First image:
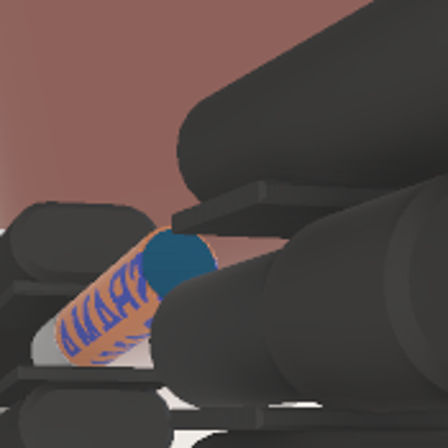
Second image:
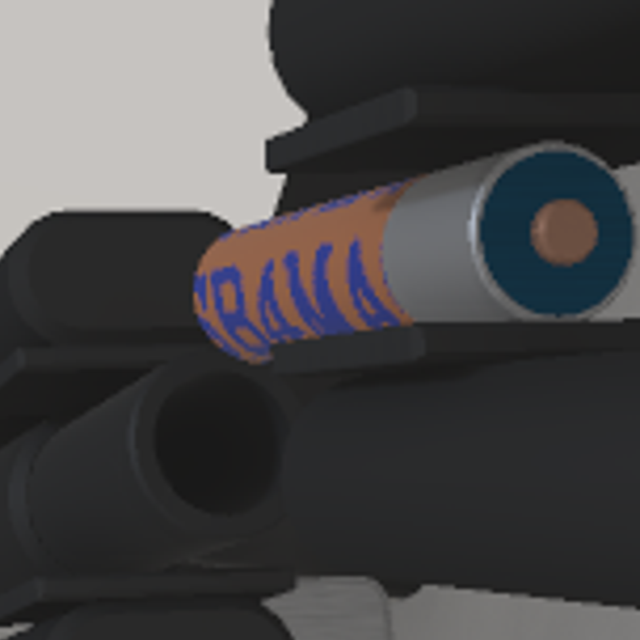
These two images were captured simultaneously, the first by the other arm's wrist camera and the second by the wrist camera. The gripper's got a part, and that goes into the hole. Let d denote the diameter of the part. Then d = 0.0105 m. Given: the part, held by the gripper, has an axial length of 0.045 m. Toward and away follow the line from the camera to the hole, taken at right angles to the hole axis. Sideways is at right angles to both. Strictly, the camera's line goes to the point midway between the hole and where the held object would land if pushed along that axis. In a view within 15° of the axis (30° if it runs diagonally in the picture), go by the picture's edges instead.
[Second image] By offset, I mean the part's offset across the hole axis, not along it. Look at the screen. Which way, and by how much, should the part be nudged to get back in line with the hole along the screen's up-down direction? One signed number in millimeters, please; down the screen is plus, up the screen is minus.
+8.9 mm
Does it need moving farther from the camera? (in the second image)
No.
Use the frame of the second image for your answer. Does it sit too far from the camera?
Yes.
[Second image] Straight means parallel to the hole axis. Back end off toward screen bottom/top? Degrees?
Toward screen bottom, 9°
